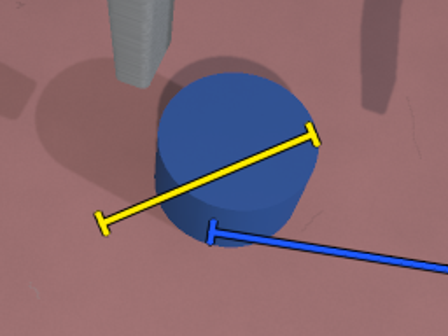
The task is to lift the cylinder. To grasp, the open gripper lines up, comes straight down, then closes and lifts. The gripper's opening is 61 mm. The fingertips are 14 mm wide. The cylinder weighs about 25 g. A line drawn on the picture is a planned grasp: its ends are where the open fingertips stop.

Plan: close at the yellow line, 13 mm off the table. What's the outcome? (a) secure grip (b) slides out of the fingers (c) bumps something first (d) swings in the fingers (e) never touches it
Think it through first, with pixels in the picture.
Open fingertips: [102, 223] and [312, 134]
Way in: clear.
The fingers overlap it by 9 mm from their tips.
Width at the pads: 39 mm
Once gripped, the pads press on it head-on.
Weight: about 25 g
Center of mass: [232, 160], 3 mm horizontally from the middle of where it's gripped
The pads can hold that.
Answer: a
